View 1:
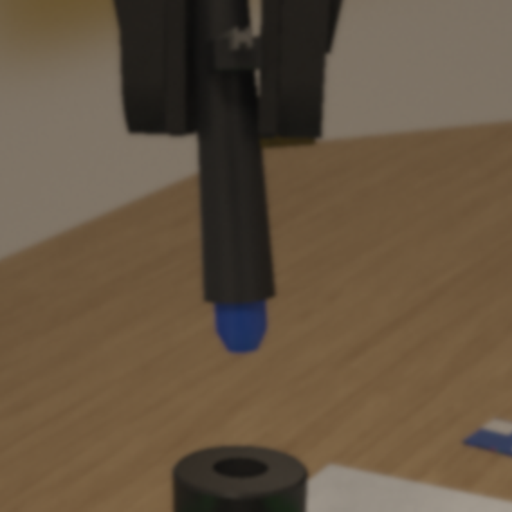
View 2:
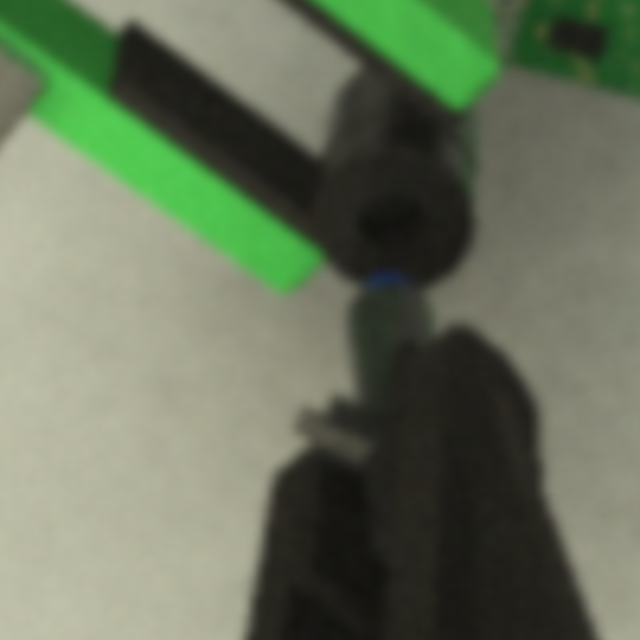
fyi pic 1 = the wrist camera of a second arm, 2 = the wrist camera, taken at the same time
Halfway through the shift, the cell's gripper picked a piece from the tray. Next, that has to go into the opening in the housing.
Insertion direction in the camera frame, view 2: [0.03, -0.51, 0.86]
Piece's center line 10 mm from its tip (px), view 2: (391, 345)
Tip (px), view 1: (243, 349)
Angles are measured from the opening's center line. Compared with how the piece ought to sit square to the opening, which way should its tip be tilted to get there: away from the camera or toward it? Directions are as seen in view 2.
Toward it
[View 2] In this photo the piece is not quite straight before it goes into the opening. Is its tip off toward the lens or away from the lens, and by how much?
Away from the lens, 3°
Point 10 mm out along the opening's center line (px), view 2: (387, 272)
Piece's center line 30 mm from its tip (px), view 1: (223, 52)
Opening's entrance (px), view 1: (240, 467)
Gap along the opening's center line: 14 mm
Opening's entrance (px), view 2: (392, 223)
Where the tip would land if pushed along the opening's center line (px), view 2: (395, 226)
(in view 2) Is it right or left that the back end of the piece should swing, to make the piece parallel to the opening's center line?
Left
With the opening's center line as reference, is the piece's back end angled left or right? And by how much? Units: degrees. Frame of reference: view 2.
Right, 5°
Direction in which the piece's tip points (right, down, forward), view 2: [-0.06, -0.48, 0.88]
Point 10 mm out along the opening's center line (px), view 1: (242, 383)
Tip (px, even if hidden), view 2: (387, 294)
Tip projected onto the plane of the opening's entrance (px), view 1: (240, 466)
